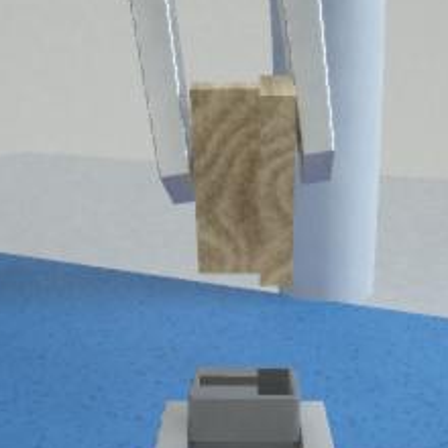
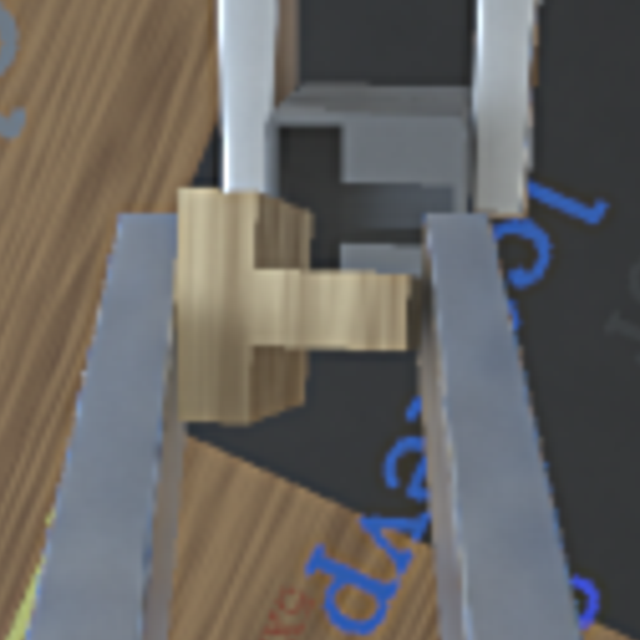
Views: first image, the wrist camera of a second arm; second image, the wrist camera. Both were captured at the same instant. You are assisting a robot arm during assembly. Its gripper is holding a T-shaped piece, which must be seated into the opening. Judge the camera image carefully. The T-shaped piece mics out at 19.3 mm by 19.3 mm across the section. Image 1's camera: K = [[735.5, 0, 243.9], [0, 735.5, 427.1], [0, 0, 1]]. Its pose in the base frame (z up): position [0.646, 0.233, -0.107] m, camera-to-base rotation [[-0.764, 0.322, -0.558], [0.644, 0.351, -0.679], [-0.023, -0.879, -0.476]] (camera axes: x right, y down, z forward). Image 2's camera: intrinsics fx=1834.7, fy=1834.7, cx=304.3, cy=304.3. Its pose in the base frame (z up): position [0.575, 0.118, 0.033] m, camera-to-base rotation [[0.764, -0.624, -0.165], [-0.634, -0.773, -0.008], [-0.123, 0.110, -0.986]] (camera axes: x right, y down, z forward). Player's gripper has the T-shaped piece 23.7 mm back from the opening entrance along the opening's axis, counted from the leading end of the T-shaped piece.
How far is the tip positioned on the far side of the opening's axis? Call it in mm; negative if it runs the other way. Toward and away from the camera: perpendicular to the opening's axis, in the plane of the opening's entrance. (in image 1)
5.1
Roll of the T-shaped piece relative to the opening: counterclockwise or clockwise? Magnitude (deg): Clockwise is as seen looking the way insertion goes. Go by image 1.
0 deg
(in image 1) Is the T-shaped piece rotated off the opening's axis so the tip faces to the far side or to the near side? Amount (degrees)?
15 deg to the far side
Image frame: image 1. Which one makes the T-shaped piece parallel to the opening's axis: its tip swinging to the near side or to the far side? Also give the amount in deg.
15 deg to the near side
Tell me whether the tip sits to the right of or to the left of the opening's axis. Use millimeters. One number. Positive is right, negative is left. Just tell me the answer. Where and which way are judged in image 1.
-0.1
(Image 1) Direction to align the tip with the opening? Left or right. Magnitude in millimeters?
0.1 mm right
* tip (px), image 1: (244, 267)
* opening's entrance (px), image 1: (244, 380)
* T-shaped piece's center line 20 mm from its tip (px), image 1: (243, 172)
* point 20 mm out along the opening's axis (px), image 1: (245, 289)
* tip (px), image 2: (339, 309)
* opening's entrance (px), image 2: (365, 213)
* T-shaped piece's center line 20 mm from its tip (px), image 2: (314, 308)
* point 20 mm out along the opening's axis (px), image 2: (342, 252)
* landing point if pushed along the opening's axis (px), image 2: (366, 257)
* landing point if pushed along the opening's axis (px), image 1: (244, 374)
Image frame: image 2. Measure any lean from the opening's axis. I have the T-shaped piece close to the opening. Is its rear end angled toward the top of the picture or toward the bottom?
Top
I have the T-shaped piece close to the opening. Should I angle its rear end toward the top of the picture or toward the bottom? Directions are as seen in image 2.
Bottom
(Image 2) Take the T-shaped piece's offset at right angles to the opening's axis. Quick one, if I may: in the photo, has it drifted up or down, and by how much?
Down, 5.1 mm
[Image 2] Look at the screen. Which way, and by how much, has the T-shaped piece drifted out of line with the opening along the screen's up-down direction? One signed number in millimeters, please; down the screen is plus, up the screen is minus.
+5.1 mm
